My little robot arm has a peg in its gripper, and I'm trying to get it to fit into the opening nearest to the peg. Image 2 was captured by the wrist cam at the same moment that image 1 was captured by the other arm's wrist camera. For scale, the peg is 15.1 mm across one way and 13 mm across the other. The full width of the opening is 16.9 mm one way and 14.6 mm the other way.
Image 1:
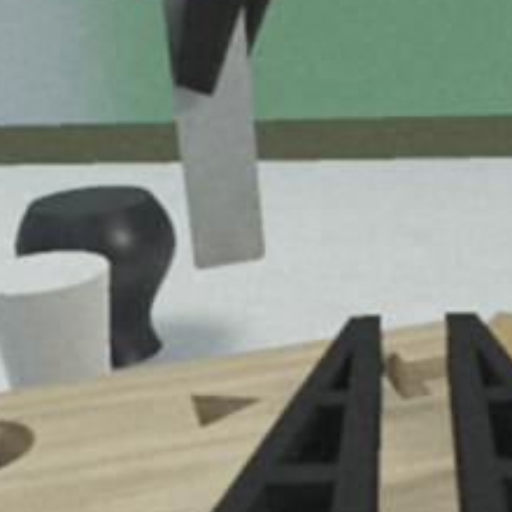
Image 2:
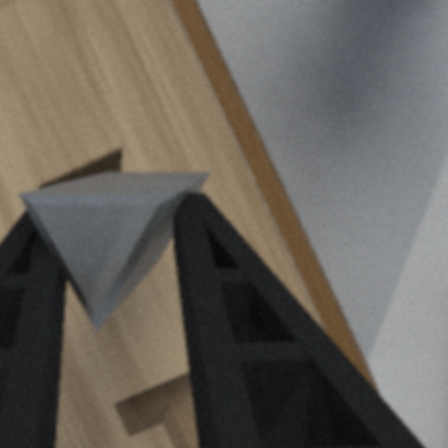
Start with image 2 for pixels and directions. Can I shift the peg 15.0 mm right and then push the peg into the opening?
Not yet. That move goes the wrong way. Turn the peg 25.0° counterclockwise, as seen from its tail end. Move the peg 15.0 mm left. Then slide it straight in.
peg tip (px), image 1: (226, 260)
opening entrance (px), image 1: (219, 405)
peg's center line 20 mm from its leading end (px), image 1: (215, 166)
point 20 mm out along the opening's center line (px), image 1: (208, 314)
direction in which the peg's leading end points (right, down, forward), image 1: [0.04, 0.94, 0.35]
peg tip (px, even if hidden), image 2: (159, 201)
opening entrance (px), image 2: (91, 191)
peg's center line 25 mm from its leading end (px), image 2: (137, 215)
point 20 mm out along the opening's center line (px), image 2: (68, 199)
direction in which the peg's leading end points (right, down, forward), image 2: [0.17, -0.05, 0.98]
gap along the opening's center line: 26.3 mm
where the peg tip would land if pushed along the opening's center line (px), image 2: (176, 191)
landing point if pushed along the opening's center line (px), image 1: (238, 375)
